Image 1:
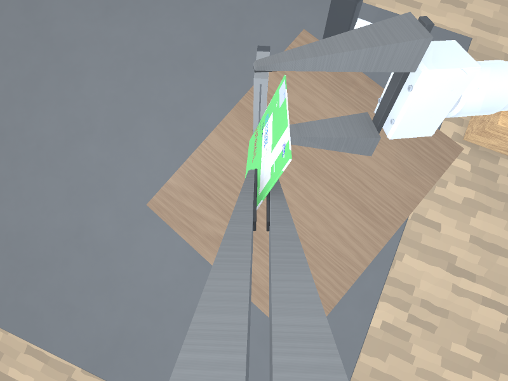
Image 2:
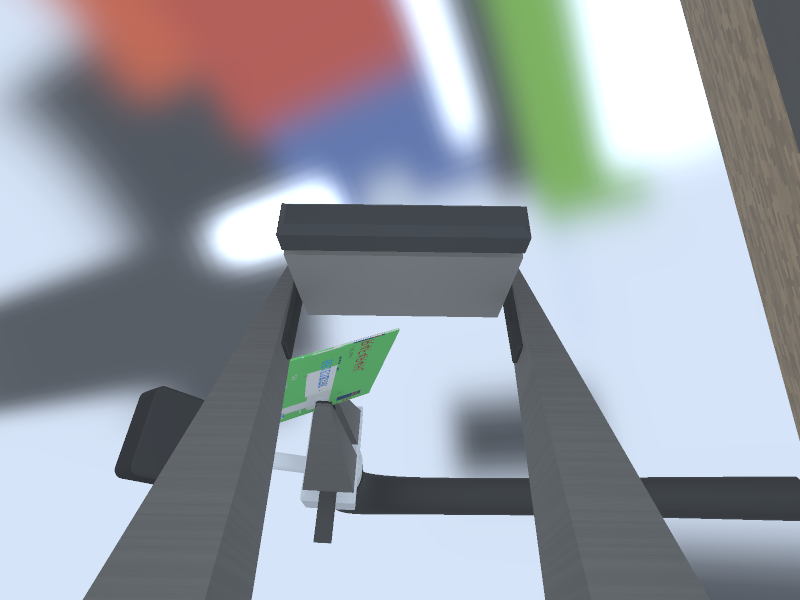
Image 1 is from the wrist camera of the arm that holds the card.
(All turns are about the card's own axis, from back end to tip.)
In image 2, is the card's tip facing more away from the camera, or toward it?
Toward
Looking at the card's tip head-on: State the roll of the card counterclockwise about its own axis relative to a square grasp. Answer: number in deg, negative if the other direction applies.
24.9
